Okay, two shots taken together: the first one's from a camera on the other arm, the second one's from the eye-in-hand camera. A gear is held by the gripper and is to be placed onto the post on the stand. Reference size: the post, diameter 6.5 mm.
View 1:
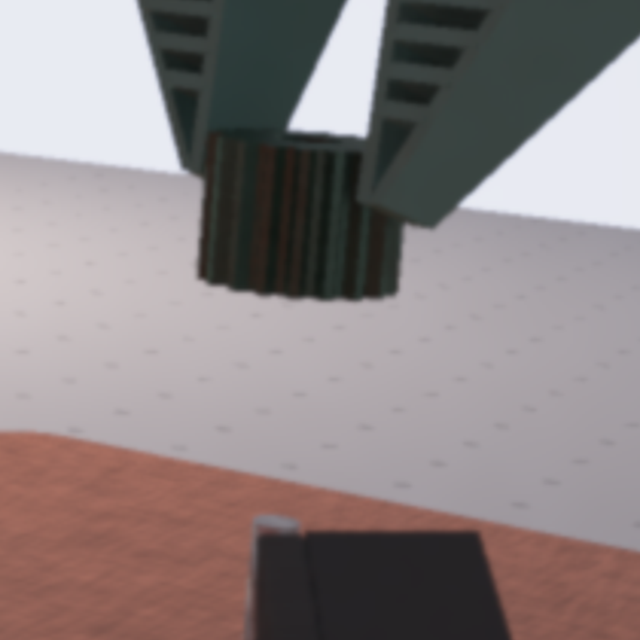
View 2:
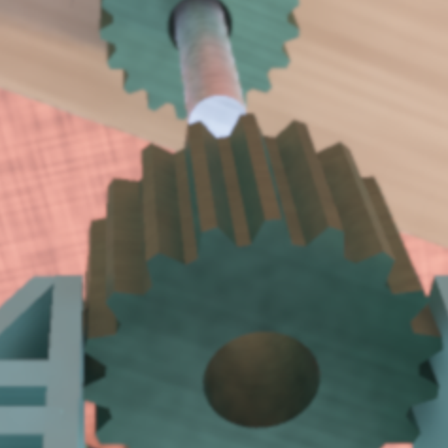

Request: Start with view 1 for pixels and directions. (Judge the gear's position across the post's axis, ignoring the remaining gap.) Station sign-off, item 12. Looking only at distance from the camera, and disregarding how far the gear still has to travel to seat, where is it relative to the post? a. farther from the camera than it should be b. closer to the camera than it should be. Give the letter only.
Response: b
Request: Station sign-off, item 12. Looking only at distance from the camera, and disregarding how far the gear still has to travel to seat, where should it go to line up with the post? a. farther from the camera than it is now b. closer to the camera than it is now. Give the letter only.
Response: a
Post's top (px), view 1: (276, 521)
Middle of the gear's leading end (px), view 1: (296, 284)
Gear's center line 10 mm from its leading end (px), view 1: (303, 209)
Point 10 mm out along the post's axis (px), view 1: (282, 448)
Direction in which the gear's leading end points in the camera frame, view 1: [-0.07, 0.98, 0.16]
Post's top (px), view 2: (218, 123)
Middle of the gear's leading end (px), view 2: (238, 258)
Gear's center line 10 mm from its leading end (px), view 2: (249, 317)
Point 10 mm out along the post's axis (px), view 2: (225, 160)
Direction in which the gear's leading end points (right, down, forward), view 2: [0.00, -0.55, 0.83]
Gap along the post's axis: 32.5 mm
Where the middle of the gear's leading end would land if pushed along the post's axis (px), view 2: (213, 117)
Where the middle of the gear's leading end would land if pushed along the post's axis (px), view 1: (276, 523)
